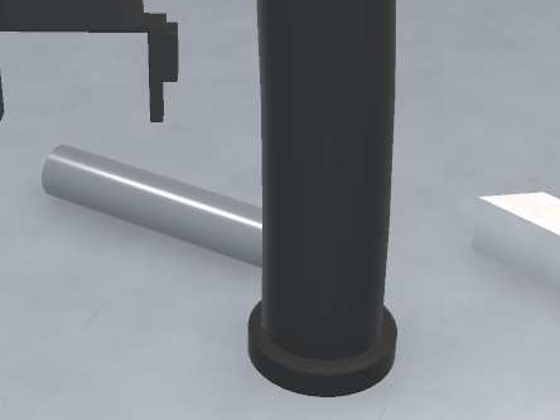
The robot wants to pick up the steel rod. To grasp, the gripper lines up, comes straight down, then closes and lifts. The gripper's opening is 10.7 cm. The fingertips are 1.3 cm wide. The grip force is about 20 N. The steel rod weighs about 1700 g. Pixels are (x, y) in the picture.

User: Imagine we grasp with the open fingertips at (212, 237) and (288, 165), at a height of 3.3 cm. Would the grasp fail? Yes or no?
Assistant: Yes
